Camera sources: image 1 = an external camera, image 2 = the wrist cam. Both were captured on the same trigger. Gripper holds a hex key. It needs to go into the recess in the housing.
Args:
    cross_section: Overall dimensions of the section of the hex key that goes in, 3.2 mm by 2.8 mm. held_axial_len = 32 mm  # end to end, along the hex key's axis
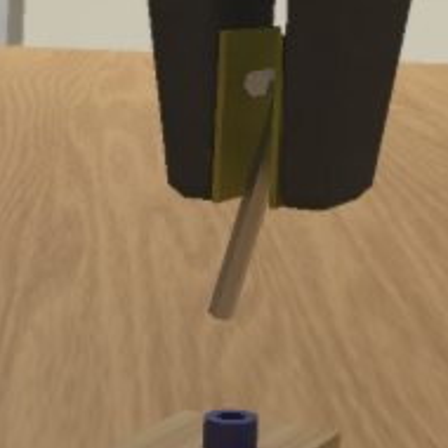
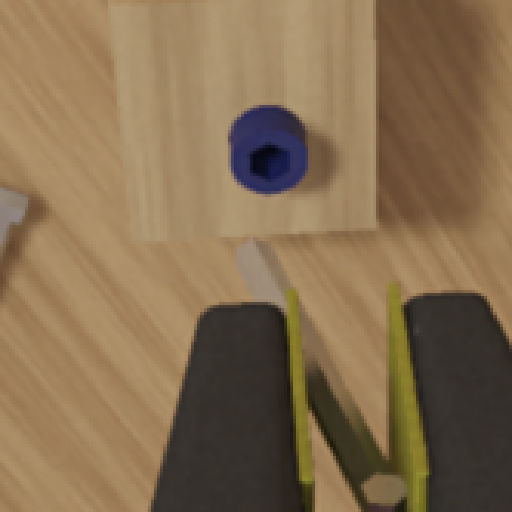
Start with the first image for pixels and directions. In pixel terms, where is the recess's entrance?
(231, 416)
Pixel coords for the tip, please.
(219, 316)
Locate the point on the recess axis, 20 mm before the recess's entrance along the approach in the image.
(239, 251)
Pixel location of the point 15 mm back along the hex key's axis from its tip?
(255, 200)
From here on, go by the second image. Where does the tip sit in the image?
(252, 252)
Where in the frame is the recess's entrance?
(269, 162)
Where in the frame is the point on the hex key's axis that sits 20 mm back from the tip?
(333, 409)
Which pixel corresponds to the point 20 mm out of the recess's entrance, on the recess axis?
(279, 306)
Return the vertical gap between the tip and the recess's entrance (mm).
12
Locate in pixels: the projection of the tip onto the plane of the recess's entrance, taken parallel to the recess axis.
(247, 169)
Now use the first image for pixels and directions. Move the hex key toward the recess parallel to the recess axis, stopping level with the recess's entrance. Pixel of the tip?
(215, 415)
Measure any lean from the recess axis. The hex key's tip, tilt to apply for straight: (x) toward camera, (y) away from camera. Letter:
x
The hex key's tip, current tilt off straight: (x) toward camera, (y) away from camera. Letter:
y
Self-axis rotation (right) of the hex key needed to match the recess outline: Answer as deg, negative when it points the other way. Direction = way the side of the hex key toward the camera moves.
0
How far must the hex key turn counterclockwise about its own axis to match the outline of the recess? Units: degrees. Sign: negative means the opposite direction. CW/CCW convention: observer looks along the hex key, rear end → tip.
0
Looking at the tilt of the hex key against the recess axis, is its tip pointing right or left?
Left
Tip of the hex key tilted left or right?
Left
